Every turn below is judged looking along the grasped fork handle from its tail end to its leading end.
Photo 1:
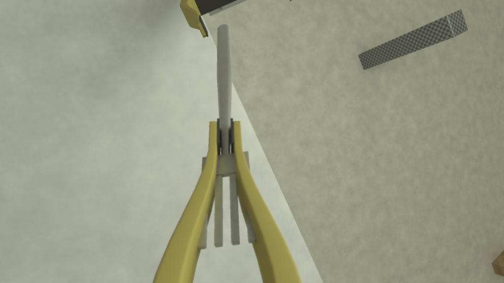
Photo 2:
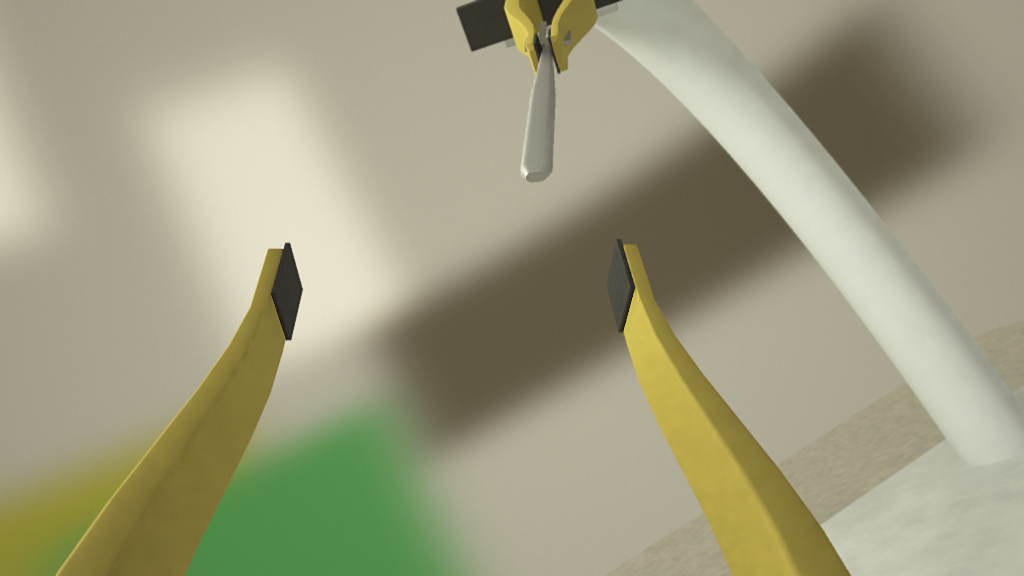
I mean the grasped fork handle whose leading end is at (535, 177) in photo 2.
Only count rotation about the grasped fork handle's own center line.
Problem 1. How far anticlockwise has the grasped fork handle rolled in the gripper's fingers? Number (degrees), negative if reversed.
9
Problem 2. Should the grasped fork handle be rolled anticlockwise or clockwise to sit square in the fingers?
Clockwise
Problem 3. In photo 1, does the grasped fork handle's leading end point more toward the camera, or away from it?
Away
